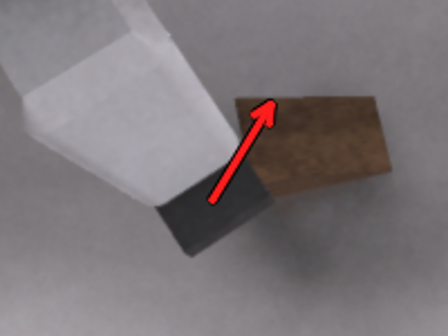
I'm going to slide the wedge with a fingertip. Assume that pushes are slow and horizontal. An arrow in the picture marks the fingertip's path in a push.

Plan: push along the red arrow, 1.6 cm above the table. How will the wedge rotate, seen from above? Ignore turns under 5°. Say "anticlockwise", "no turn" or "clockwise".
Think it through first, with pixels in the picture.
The push goes from (212, 200) to (271, 104).
In the picture, it goes mostly up.
The center of mass is at (300, 144). Projected to the push's height, it's at (298, 138).
The push's line passes left of the center of mass.
Pushing up, left of the center of mass, turns it clockwise.
Answer: clockwise
